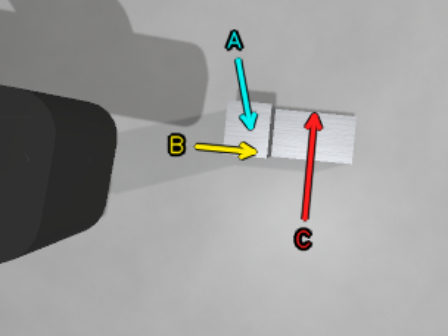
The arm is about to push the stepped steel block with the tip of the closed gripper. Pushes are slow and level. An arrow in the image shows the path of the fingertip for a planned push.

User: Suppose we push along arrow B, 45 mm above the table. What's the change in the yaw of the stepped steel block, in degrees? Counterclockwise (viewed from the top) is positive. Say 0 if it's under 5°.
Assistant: 17
